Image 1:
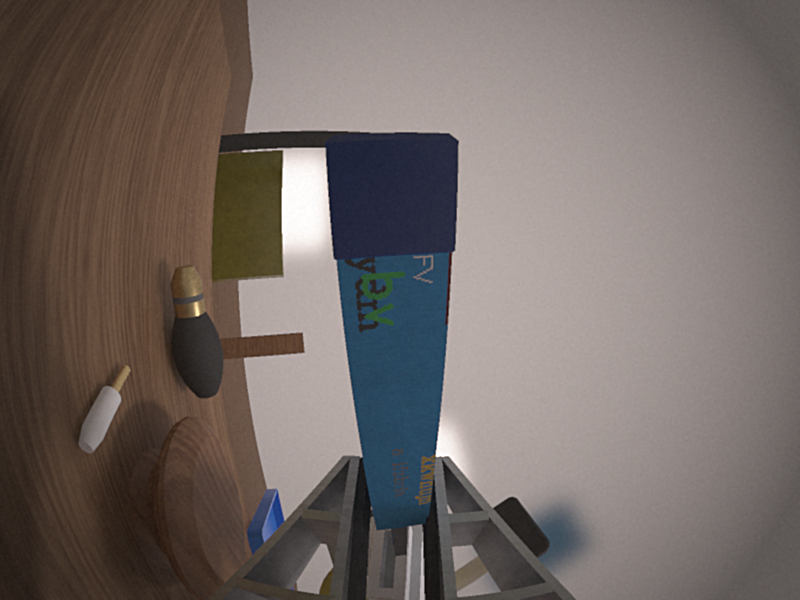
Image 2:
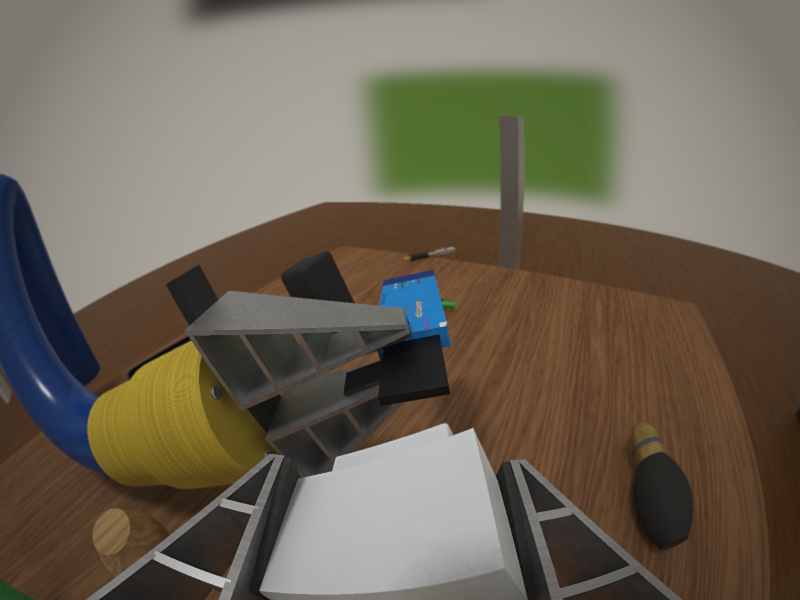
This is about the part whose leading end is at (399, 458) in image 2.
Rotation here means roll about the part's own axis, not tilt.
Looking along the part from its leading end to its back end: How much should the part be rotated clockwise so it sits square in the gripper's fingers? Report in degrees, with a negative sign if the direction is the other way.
-26

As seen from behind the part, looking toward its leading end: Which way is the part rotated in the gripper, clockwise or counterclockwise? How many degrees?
26 degrees counterclockwise

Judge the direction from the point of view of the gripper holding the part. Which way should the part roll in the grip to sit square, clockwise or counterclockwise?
clockwise
